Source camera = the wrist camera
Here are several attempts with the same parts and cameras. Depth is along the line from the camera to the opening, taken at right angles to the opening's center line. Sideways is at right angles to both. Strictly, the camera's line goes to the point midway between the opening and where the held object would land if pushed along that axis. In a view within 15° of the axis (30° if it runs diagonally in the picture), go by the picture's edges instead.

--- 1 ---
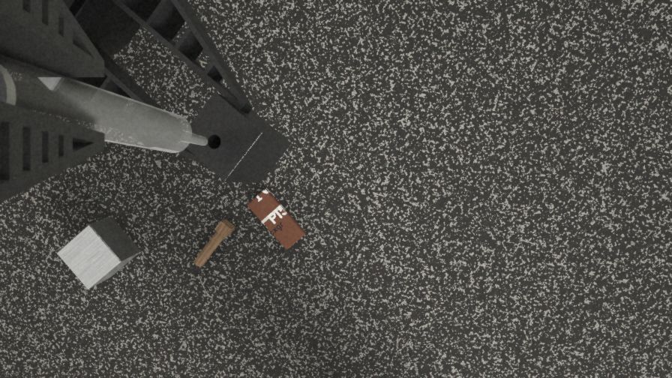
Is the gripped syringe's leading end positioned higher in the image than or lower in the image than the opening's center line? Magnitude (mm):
lower, 1 mm
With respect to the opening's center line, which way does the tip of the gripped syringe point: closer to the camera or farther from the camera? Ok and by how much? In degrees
closer, 1°
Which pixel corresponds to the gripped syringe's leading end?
(204, 141)
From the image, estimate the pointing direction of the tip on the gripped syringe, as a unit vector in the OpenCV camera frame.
[0.19, 0.02, 0.98]

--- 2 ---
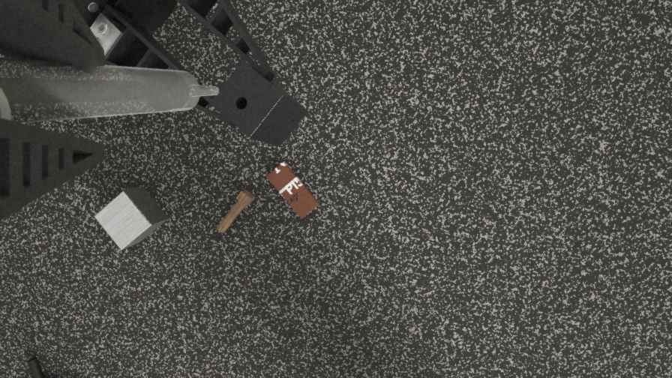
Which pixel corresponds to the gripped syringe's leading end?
(215, 90)
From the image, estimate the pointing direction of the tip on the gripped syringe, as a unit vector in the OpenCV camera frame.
[0.27, -0.22, 0.94]

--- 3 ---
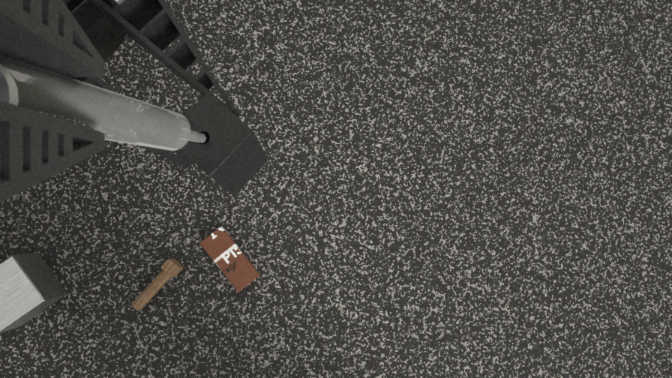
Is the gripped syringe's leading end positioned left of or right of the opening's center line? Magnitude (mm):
right, 1 mm
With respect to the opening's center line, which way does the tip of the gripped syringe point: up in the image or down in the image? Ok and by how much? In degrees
up, 13°
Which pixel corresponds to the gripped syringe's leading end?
(202, 138)
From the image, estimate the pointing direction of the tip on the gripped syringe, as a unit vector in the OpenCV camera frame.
[0.18, 0.00, 0.98]

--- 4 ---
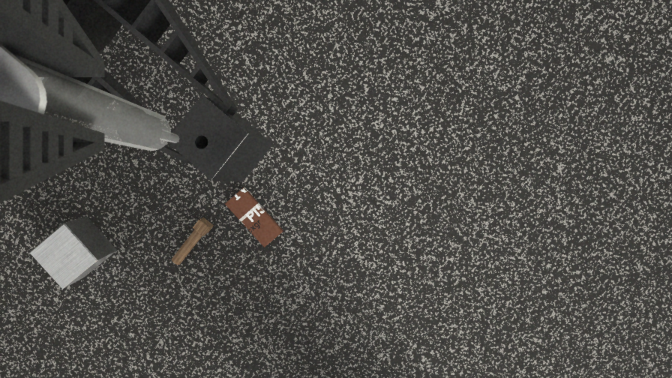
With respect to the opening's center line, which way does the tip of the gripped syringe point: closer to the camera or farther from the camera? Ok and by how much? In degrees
farther, 5°
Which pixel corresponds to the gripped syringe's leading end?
(175, 138)
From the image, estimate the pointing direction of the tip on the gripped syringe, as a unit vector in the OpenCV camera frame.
[0.01, 0.00, 1.00]

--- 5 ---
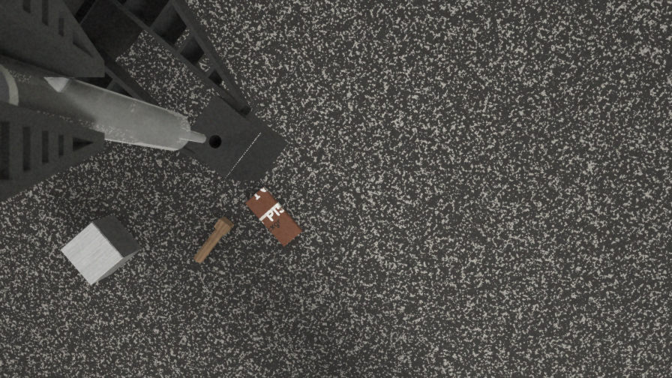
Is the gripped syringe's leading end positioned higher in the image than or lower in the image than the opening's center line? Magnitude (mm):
0 mm
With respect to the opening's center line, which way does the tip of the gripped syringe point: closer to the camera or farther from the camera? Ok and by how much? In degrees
0°
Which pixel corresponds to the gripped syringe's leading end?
(202, 138)
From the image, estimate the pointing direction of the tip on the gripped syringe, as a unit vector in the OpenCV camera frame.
[0.18, 0.00, 0.98]

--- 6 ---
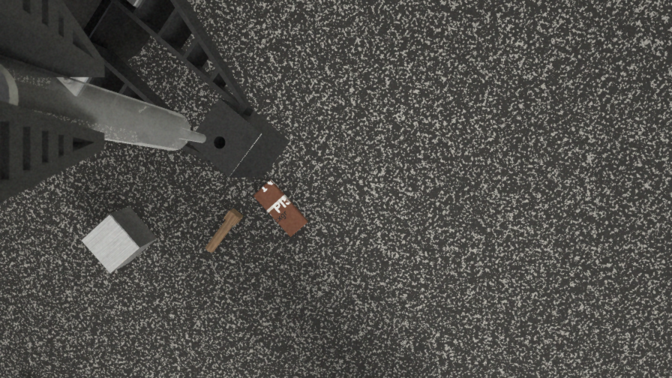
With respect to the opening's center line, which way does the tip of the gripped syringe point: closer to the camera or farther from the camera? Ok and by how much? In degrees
farther, 2°
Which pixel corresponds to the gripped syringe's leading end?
(202, 138)
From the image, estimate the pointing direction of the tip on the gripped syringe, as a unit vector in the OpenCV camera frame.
[0.18, 0.00, 0.98]

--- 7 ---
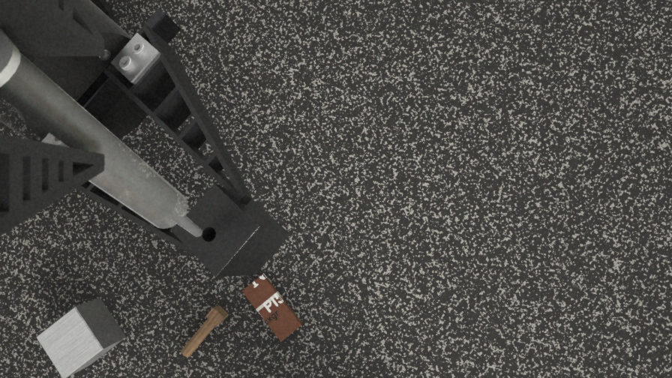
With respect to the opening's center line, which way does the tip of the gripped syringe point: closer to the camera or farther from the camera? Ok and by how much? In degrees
closer, 4°
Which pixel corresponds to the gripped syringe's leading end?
(198, 232)
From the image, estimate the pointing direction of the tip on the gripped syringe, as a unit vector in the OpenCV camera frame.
[0.19, 0.46, 0.86]

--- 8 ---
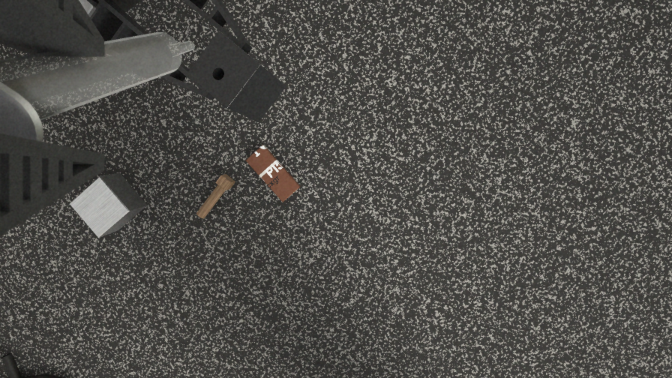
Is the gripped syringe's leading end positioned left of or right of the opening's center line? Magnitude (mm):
right, 4 mm
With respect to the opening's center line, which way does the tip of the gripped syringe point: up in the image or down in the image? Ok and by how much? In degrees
up, 26°
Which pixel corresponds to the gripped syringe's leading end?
(190, 45)
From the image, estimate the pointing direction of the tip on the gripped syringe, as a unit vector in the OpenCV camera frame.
[0.14, -0.43, 0.89]
